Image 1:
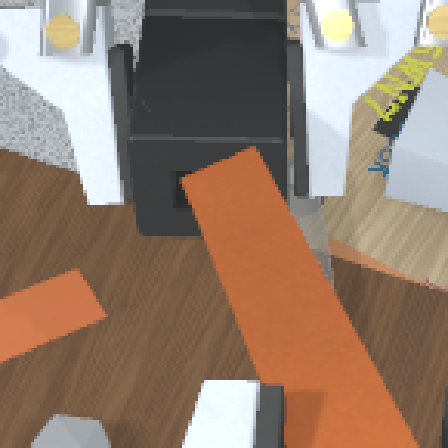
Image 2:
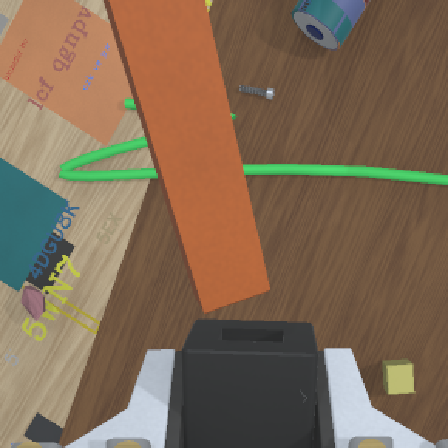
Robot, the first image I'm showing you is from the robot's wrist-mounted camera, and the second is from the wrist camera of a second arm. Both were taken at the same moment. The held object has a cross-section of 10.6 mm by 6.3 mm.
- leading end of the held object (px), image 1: [226, 182]
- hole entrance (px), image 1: [210, 191]
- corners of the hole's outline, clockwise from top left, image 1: [169, 171], [248, 172], [250, 210], [173, 209]
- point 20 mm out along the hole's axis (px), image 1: [205, 288]
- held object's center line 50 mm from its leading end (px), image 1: [323, 388]
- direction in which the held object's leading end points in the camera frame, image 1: [-0.31, -0.57, 0.76]
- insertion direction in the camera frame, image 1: [-0.08, -0.77, 0.64]
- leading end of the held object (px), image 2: [232, 295]
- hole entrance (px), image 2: [251, 334]
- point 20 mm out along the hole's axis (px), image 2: [254, 216]
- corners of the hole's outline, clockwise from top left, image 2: [222, 327], [283, 329], [283, 342], [218, 339]
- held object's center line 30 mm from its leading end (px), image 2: [176, 86]
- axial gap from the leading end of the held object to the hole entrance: 0.0092 m
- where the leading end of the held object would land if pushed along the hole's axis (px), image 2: [231, 351]
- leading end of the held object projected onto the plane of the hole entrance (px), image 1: [228, 139]
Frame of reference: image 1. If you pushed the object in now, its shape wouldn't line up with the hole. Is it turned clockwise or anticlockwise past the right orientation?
It's turned anticlockwise past it.
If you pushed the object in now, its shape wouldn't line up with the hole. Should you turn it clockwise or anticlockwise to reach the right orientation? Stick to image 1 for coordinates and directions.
Turn it clockwise.
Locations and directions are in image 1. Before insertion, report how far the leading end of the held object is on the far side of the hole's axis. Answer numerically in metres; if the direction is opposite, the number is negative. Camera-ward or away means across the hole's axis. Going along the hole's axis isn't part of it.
-0.0091
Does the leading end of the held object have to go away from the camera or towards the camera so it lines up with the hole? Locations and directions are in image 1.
away
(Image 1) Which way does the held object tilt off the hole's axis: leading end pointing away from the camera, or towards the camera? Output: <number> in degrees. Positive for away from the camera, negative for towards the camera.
15
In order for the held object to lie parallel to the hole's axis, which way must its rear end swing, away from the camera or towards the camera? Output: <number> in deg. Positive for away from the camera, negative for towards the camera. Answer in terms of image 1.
15
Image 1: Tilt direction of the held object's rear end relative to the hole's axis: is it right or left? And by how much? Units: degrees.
right, 12°
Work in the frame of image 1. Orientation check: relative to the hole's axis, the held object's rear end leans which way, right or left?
right
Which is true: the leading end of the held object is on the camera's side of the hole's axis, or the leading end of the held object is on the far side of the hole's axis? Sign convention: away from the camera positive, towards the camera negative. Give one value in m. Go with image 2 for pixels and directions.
-0.0088
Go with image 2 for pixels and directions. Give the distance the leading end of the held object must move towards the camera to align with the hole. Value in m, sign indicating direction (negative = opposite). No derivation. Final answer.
-0.0088
